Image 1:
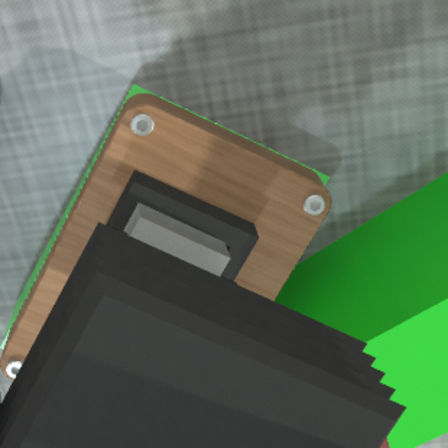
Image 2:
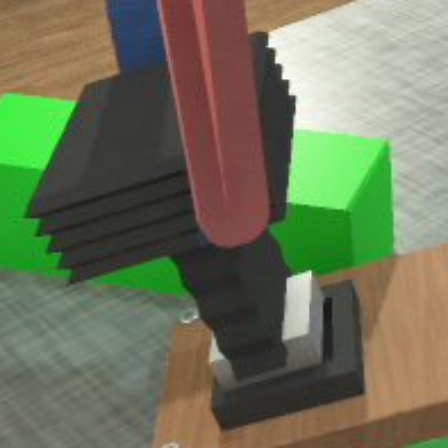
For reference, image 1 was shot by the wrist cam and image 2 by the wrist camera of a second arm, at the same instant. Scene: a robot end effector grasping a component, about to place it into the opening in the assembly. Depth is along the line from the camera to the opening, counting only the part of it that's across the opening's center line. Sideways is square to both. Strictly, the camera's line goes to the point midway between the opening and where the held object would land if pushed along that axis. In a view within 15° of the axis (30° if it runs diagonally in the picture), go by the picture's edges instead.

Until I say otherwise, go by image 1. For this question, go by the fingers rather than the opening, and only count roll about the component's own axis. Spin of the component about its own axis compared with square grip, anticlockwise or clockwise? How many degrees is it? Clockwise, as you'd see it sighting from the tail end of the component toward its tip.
22° clockwise
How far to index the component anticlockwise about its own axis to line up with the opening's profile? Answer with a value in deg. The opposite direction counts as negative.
1
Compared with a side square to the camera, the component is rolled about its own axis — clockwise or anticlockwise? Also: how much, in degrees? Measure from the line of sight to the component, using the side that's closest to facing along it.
35° clockwise
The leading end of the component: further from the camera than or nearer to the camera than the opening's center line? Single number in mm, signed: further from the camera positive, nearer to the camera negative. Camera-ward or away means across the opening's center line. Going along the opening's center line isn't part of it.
-3
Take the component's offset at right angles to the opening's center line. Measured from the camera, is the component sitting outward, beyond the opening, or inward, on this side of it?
Inward
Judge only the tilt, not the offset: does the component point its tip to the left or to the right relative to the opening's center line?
left
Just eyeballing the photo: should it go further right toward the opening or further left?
It should go further right.
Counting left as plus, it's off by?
2 mm
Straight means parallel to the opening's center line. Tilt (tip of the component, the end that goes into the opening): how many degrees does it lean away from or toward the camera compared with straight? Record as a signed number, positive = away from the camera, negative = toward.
3°
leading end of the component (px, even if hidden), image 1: (159, 260)
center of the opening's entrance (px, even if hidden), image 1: (165, 266)
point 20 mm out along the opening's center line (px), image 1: (167, 309)
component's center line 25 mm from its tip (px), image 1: (166, 310)
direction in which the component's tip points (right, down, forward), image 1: [-0.07, -0.24, 0.97]
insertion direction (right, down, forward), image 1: [-0.02, -0.28, 0.96]
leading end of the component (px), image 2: (277, 344)
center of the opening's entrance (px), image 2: (284, 339)
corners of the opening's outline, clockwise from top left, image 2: (239, 320), (331, 296), (333, 360), (233, 386)
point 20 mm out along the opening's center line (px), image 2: (260, 282)
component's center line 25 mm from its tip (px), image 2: (239, 271)
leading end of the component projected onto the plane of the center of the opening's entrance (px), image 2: (278, 348)
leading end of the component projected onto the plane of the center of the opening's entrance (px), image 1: (159, 258)
